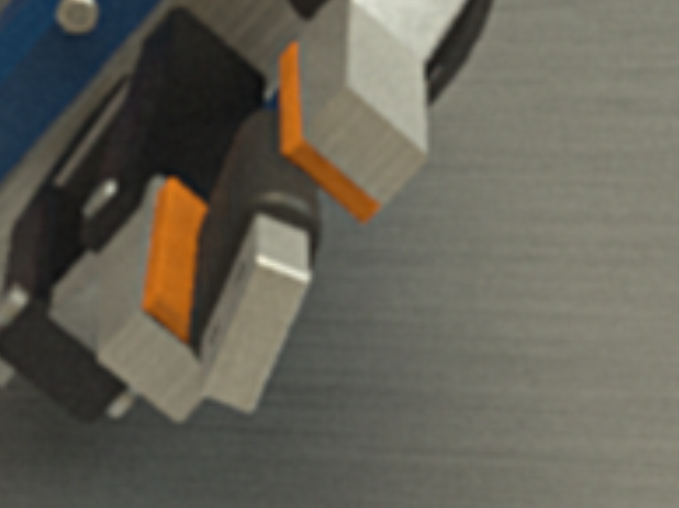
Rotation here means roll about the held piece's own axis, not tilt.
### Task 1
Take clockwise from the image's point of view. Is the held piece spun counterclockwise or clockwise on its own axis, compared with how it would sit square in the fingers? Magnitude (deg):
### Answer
counterclockwise, 18.9°
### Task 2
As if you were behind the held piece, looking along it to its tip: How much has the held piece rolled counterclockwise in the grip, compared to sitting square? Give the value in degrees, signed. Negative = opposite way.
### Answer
-18.9
